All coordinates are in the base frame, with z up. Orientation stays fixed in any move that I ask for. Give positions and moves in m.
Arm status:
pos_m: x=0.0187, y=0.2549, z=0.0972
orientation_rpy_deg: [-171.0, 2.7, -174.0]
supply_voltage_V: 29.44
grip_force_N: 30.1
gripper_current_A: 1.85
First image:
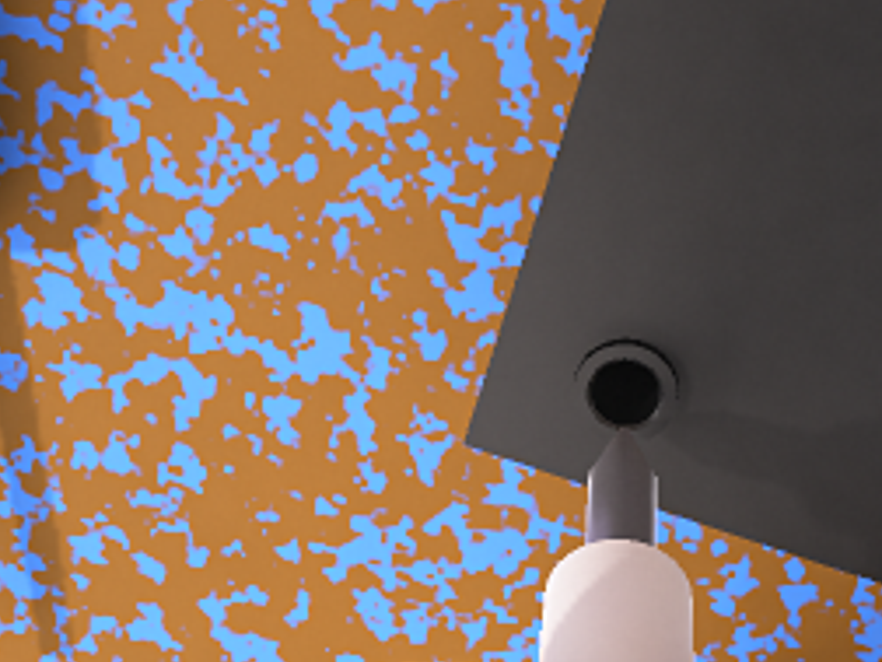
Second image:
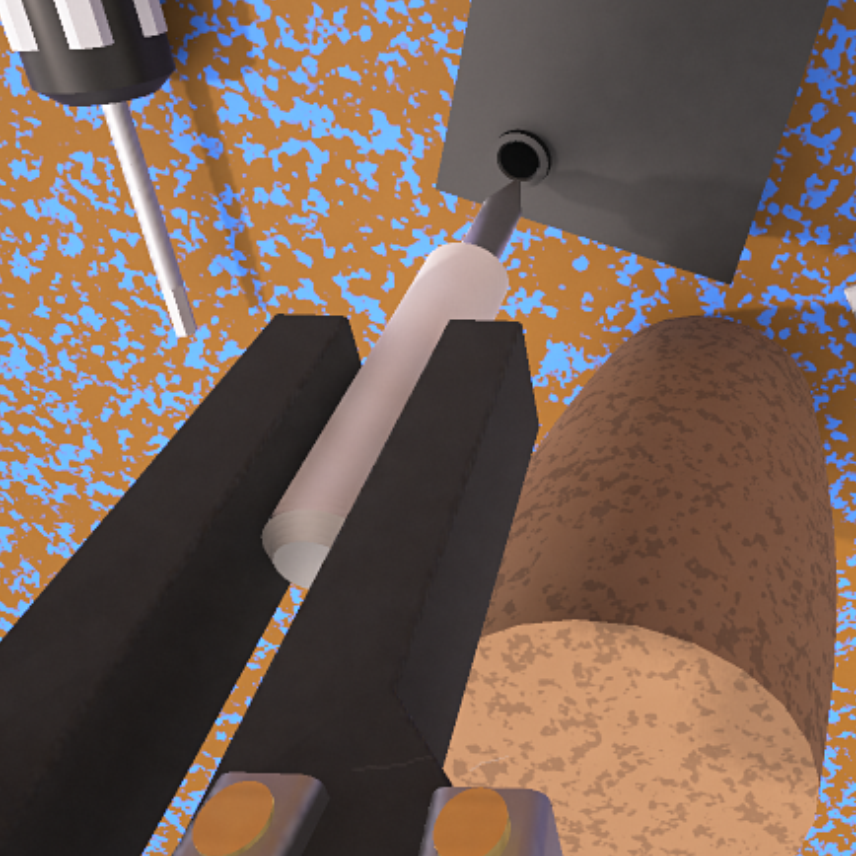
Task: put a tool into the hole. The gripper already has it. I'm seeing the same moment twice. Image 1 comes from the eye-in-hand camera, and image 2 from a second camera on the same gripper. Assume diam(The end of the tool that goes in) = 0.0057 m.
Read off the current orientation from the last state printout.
[-171.0, 2.7, -174.0]
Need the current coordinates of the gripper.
x=0.0187, y=0.2549, z=0.0972
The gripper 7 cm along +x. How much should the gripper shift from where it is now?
x=0.0700, y=0.0000, z=0.0000
